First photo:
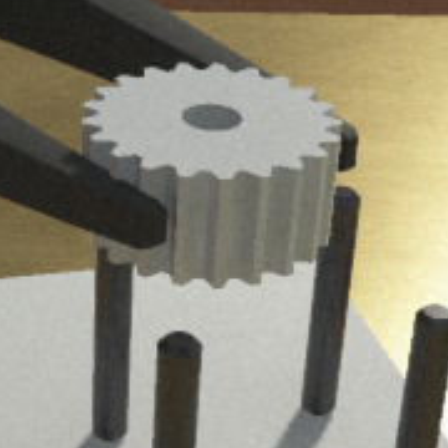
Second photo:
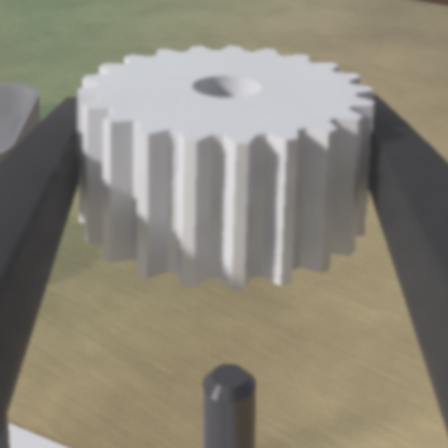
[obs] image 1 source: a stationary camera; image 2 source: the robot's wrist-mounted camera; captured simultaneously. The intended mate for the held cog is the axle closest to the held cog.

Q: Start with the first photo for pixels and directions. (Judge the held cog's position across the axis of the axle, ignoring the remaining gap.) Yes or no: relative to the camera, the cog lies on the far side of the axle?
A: No
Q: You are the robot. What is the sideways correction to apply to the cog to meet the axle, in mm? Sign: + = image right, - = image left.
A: -3.6 mm
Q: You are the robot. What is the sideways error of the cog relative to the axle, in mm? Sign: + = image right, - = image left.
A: +3.6 mm
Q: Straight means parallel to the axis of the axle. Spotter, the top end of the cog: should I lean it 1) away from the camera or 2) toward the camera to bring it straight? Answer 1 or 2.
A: 1
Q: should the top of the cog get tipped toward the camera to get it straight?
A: no
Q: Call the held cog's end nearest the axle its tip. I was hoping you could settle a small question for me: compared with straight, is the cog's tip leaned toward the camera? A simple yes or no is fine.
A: No
